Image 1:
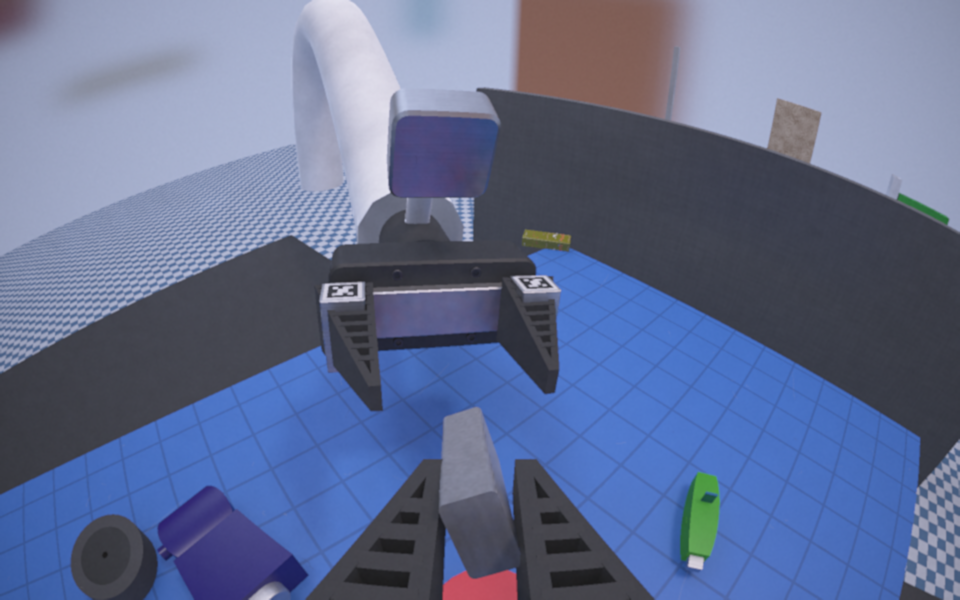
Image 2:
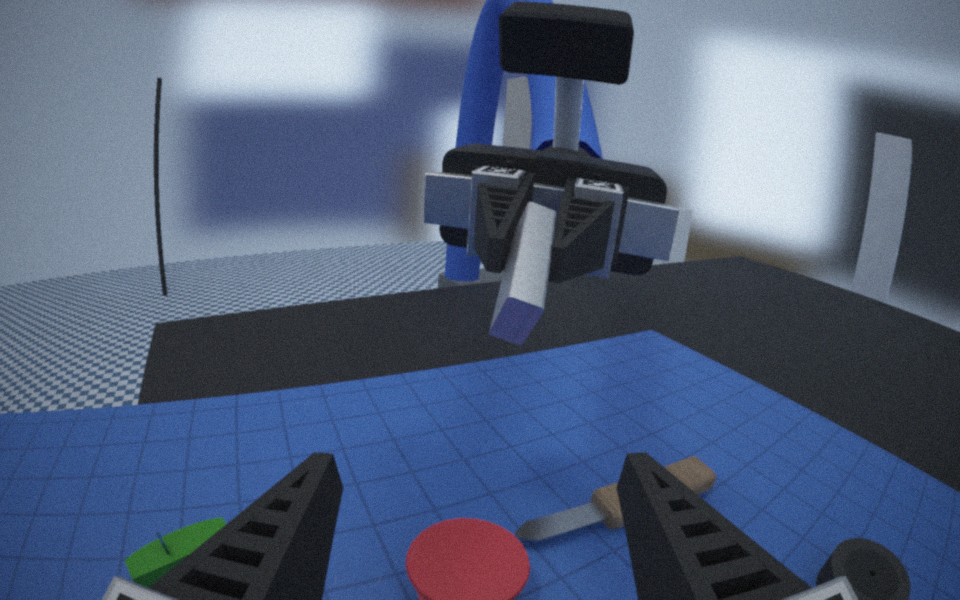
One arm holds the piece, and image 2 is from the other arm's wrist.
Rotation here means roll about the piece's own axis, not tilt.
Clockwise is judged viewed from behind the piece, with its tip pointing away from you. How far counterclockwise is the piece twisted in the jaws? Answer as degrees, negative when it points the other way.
18

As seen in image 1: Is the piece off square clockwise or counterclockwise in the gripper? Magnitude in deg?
counterclockwise, 18°
